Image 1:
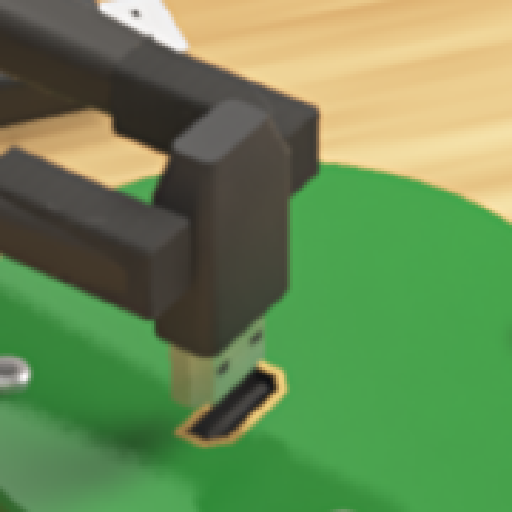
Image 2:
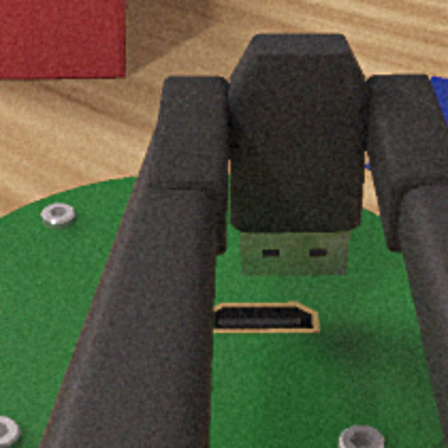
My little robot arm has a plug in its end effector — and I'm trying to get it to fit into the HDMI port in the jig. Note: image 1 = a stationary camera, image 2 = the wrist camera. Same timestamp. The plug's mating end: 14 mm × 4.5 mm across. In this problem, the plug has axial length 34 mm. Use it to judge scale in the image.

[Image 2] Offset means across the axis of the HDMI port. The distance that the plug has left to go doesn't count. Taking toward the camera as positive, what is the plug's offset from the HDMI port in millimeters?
-1.4 mm
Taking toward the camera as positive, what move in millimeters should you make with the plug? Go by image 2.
1.4 mm
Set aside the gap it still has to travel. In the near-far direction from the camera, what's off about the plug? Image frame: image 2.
It's too far from the camera.
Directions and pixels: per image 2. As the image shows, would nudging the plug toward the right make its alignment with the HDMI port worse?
Yes
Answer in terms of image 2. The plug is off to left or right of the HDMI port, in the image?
Right
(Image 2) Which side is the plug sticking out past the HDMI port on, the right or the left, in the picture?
right
